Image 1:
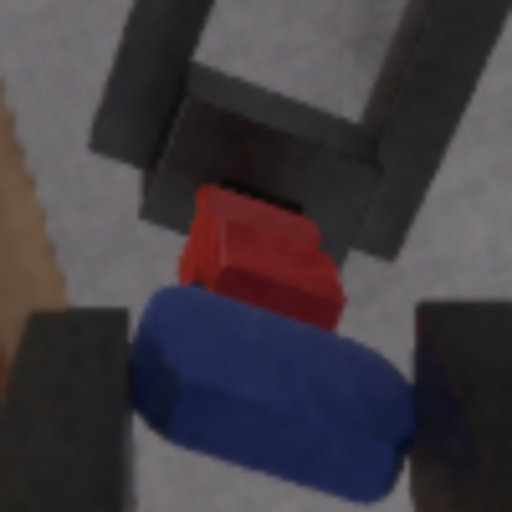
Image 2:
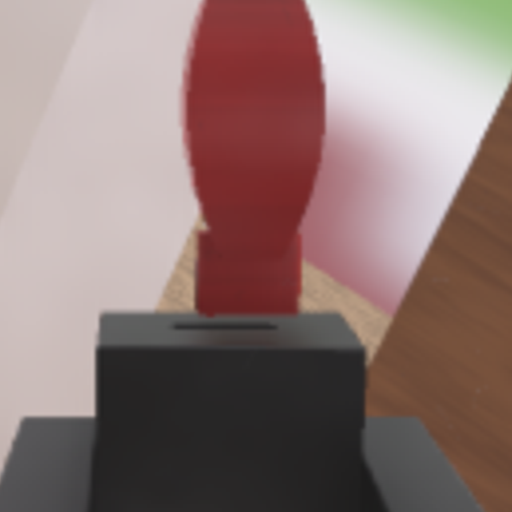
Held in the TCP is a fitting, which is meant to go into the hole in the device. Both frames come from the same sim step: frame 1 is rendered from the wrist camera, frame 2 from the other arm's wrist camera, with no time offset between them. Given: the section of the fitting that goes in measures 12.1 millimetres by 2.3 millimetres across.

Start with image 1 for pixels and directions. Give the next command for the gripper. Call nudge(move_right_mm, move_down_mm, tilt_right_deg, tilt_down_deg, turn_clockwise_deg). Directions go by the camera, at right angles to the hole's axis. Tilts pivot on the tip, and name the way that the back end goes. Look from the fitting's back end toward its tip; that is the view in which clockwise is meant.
nudge(3.2, -0.5, 0, 0, 2)
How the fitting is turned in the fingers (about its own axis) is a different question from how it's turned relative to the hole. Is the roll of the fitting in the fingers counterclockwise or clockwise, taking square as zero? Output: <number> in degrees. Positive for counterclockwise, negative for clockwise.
-20
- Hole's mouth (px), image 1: [261, 199]
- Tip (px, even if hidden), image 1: [239, 204]
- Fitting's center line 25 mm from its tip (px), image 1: [248, 255]
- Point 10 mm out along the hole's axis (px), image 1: [266, 218]
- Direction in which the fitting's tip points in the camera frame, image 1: [0.02, -0.34, 0.94]
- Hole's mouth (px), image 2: [224, 326]
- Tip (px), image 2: [247, 314]
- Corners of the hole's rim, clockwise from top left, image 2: [170, 323], [276, 324], [278, 329], [170, 328]
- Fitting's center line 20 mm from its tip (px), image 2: [250, 140]
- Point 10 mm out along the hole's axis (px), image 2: [225, 239]
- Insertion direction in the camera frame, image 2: [0.00, 0.95, 0.30]
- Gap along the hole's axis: 1.1 mm
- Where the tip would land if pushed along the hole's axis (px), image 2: [247, 323]
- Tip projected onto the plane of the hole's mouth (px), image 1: [238, 202]
